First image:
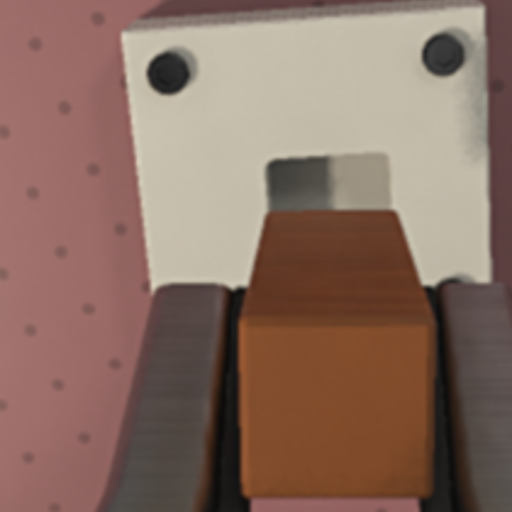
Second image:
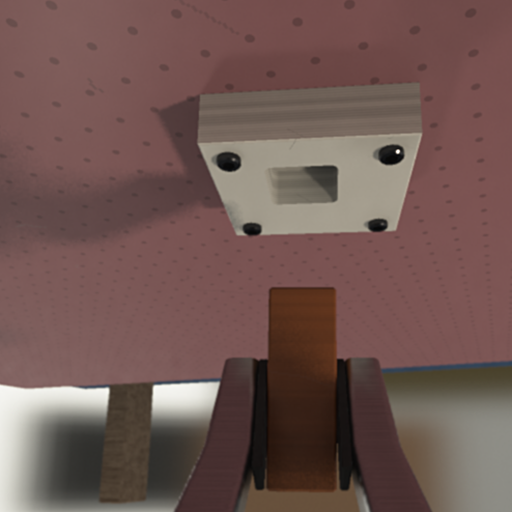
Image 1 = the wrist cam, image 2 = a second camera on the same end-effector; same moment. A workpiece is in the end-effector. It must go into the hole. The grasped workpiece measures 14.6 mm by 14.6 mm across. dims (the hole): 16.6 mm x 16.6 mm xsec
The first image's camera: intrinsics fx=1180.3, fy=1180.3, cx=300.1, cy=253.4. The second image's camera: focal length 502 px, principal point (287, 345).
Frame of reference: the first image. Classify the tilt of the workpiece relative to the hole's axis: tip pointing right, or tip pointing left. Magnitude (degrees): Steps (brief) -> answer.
Tip at (331, 274)
30 mm back along its center line: (335, 358)
If it were straight, that would be at (333, 389)
The difference has a component of 1.9 px right
At about 11.66 px/mm, that's 1.9 / 11.66 = 0.2 mm
Its back end leans asin(0.2 / 30) = 0° that way
Final answer: 0°
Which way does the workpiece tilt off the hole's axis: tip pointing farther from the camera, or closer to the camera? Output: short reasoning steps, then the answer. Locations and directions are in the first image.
If it were straight, the workpiece would be seen about 19° from end-on
It's seen about 14° from end-on
Its back end leans 19 - 14 = 5° closer to the camera, so its tip points farther from the camera
Final answer: Farther
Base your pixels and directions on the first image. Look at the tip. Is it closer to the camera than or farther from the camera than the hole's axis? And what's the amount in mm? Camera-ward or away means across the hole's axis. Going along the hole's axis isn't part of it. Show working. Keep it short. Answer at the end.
The first image: tip at (331, 274), hole at (331, 216)
The second image: tip at (302, 294), hole at (302, 186)
Let g be the gap along the axis, d the offset away from the first image's camera, and s the offset to the right in the first image
s ≈ 0.0 mm
In the first image it looks 6.3 mm out along the axis: 0.29 g + 0.96 d = 6.3
In the second image it looks 23.5 mm out along the axis: 0.86 g - 0.51 d + 0.01 s = 23.5
Solving: g = 26.5 mm, d = -1.4 mm
Final answer: 1.4 mm closer
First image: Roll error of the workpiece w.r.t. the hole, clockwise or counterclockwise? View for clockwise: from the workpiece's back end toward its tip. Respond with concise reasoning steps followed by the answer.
Across its tip, its midline runs from (271, 274) to (392, 273)
Matched to the hole, that would run from (271, 277) to (392, 270)
So it's rolled about 3° clockwise
Final answer: Clockwise
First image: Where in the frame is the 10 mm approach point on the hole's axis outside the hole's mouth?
(331, 239)
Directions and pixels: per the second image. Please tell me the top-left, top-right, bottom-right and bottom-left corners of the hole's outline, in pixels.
(263, 168), (338, 164), (337, 202), (272, 204)
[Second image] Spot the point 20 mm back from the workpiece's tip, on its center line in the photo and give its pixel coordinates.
(301, 381)
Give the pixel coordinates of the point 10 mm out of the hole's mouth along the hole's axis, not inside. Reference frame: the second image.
(302, 225)
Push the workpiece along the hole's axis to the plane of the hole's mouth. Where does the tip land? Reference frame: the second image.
(302, 189)
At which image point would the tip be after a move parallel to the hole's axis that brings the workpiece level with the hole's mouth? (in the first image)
(330, 207)
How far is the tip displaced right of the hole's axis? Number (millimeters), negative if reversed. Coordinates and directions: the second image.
0.0
